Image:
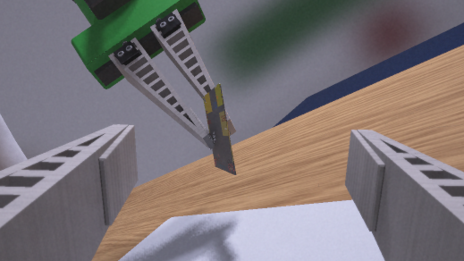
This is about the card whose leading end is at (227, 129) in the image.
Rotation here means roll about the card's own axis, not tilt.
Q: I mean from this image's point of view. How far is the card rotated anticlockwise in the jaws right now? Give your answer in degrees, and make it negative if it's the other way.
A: -25

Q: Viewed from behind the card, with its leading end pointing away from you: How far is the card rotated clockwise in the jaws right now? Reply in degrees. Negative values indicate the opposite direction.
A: -25

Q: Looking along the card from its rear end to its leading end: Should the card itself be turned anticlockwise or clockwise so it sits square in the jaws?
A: Clockwise
